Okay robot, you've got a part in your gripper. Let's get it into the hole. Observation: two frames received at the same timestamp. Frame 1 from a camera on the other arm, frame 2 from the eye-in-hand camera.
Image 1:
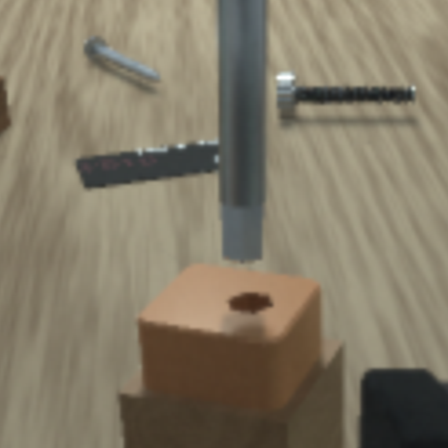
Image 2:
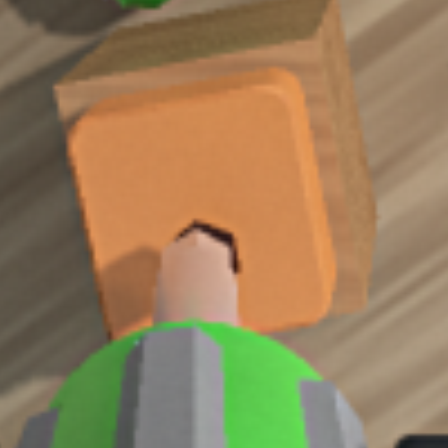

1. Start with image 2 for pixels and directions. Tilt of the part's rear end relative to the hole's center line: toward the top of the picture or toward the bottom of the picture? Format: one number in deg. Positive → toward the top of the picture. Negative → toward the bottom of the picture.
1
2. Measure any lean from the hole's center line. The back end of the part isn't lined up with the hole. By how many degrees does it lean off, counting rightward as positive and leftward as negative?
+6°
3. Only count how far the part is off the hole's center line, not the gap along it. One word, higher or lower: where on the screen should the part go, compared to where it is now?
lower
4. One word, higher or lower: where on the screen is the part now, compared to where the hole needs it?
higher
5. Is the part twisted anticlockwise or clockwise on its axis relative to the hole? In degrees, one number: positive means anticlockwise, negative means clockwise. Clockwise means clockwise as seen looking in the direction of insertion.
-12
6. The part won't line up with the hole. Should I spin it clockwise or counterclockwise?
Spin it 12° counterclockwise.
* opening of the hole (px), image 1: (250, 302)
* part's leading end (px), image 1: (243, 256)
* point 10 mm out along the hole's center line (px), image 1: (247, 250)
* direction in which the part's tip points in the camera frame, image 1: [0.03, 0.92, 0.38]
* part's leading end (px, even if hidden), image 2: (196, 265)
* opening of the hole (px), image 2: (203, 258)
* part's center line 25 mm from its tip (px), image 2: (195, 321)
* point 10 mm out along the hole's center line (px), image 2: (194, 279)
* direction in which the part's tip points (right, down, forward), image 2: [-0.01, -0.23, 0.97]
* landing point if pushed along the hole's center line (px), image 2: (204, 248)
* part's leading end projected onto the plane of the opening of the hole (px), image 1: (245, 301)
